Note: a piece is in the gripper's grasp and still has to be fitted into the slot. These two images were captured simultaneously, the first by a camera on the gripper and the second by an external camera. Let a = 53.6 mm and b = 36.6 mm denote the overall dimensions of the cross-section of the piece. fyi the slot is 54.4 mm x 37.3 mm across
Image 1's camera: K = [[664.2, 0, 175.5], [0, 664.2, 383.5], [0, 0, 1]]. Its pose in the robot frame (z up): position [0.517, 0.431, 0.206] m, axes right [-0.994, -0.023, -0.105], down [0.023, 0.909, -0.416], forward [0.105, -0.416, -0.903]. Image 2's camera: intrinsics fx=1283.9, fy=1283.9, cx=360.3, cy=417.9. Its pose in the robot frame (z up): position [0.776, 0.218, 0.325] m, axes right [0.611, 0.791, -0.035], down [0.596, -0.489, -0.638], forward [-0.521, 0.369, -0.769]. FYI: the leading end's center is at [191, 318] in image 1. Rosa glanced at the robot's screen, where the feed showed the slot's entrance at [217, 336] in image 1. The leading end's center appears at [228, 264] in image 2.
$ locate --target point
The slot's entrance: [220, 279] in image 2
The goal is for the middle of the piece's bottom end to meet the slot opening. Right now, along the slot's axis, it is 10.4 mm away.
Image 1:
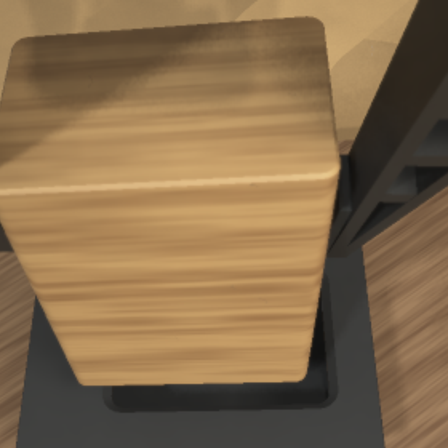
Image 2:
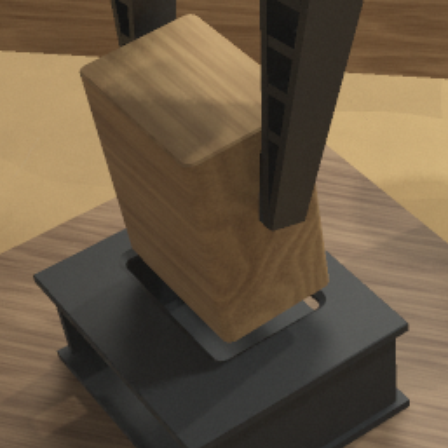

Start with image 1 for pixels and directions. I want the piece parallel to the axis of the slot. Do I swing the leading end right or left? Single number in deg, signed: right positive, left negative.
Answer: 1
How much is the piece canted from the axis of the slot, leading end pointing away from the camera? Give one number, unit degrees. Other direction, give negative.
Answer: -3
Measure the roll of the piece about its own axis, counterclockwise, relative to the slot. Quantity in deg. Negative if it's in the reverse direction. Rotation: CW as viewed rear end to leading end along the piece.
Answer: 0
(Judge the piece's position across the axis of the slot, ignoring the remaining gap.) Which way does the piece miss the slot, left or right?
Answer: left
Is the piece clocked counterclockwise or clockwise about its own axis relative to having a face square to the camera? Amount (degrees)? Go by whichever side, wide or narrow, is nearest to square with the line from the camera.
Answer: Clockwise, 8°
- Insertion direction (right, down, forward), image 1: [0.11, 0.42, 0.90]
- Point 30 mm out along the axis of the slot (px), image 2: [207, 203]
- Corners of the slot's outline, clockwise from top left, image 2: [120, 259], [221, 207], [323, 300], [218, 360]
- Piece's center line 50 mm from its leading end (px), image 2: [198, 128]
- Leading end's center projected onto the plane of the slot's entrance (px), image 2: [232, 289]
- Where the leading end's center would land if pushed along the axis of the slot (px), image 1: [194, 338]
